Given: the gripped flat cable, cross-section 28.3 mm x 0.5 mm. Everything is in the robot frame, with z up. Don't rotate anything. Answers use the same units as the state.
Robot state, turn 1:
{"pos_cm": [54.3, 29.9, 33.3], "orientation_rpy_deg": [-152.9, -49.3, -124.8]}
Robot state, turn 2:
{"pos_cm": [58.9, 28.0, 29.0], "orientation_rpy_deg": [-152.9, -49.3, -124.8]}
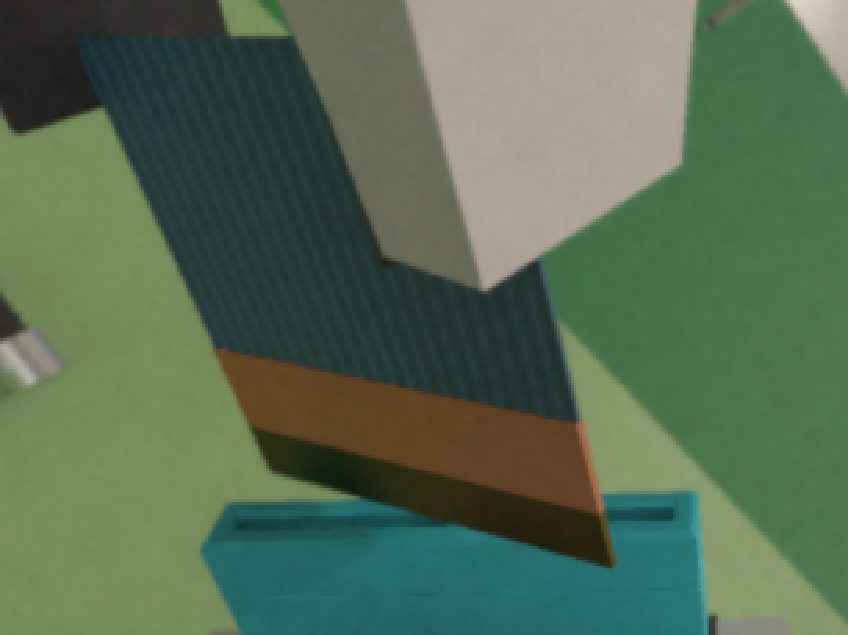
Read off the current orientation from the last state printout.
[-152.9, -49.3, -124.8]
